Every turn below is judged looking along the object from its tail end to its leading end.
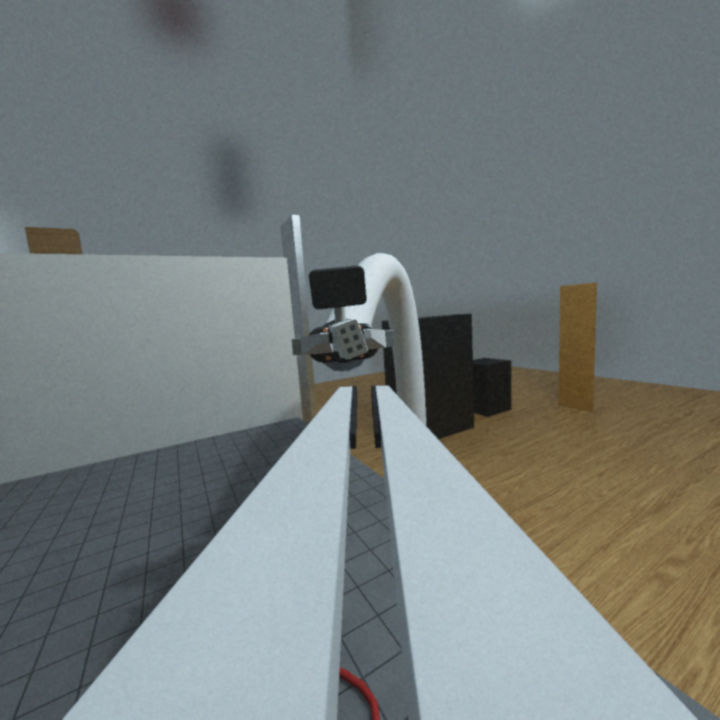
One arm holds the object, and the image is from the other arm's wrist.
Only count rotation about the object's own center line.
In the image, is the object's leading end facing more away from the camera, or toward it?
toward

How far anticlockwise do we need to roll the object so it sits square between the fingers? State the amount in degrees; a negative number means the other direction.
15

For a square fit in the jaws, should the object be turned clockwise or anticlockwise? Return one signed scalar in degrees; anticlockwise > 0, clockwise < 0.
15
